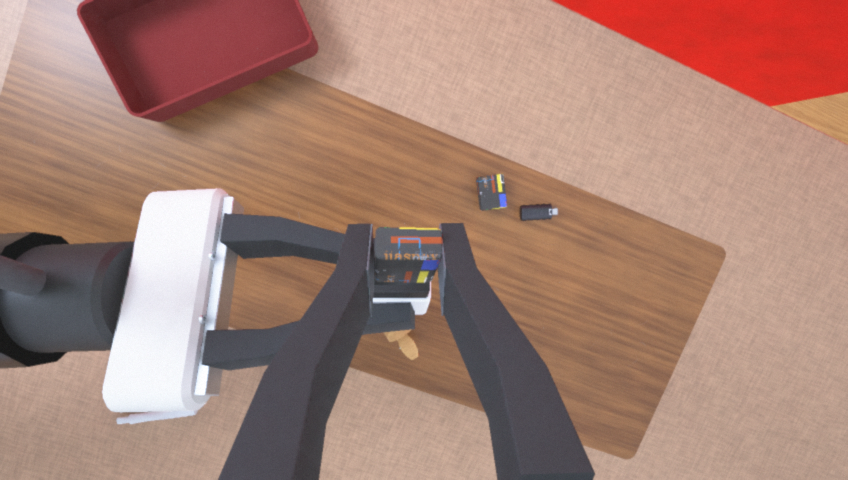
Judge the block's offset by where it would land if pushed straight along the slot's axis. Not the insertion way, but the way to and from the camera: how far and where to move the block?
5 mm farther from the camera
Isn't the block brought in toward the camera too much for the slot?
Yes
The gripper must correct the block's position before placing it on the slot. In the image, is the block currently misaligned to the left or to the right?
To the right
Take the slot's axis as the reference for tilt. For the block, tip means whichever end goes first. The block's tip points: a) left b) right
a
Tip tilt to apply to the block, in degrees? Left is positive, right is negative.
-2°
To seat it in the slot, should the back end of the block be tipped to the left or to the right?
left
